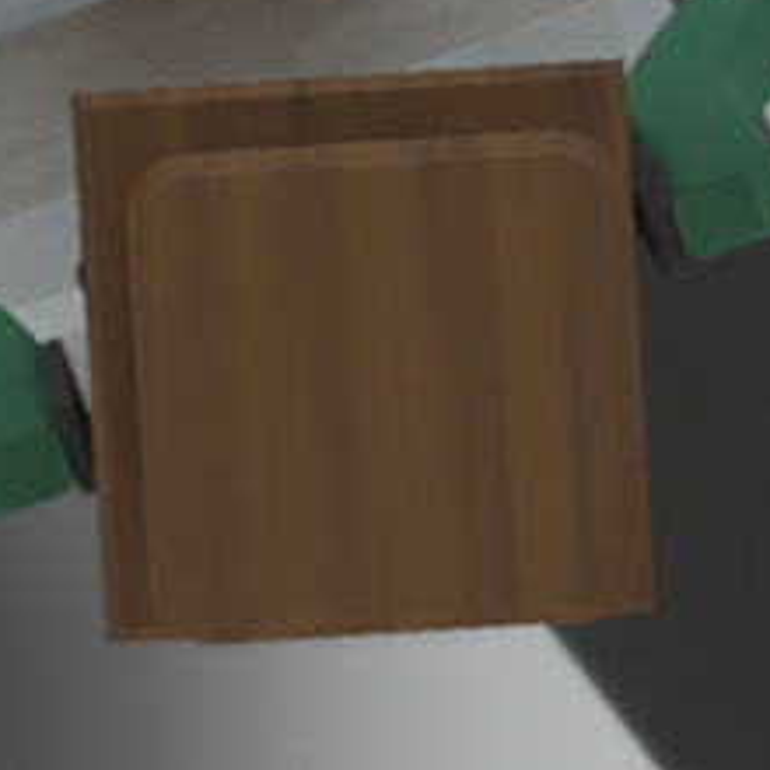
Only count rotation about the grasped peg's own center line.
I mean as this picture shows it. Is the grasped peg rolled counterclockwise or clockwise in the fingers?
clockwise
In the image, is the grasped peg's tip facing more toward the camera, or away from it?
toward
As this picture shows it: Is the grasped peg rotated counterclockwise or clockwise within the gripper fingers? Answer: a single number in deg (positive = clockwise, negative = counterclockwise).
17
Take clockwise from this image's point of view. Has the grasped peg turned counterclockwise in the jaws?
no
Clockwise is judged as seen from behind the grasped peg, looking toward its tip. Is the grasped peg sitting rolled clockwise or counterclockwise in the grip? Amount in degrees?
17° counterclockwise
